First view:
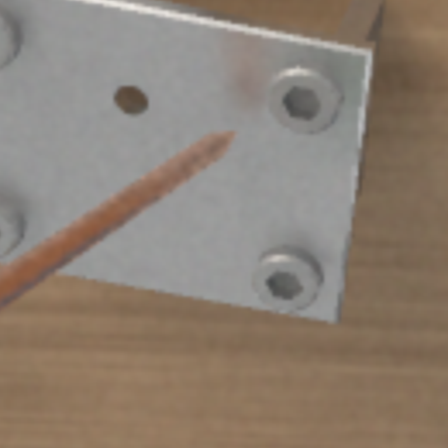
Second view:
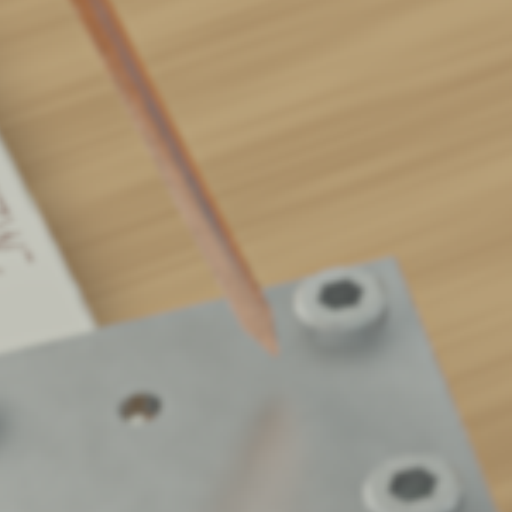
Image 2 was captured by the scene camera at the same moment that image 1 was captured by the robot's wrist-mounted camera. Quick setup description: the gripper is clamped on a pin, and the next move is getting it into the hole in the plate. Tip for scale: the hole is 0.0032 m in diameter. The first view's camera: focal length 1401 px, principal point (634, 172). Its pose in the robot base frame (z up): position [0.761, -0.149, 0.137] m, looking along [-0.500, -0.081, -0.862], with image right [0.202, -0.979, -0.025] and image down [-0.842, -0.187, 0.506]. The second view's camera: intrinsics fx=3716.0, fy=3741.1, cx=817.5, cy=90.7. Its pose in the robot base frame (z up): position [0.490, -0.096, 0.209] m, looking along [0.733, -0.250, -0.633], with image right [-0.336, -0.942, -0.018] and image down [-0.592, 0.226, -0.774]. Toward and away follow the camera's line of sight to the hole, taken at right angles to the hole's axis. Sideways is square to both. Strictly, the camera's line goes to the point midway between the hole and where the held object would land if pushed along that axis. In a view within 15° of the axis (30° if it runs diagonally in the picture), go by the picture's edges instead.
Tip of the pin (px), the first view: (235, 132)
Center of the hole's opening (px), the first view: (131, 100)
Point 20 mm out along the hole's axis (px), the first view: (49, 212)
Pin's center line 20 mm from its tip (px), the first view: (110, 215)
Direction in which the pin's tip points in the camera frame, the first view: [0.25, -0.36, 0.90]
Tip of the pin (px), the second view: (276, 355)
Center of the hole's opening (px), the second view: (140, 407)
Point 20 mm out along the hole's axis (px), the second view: (101, 198)
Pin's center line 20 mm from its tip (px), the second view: (169, 153)
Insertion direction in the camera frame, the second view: [0.02, 0.77, 0.63]
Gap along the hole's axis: 2 mm
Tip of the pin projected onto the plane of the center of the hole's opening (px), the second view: (279, 374)
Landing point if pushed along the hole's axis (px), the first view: (240, 122)
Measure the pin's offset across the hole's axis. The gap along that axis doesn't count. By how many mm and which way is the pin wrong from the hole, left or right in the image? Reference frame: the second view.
10 mm right
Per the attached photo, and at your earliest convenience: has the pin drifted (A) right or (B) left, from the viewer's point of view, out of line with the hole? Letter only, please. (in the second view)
A
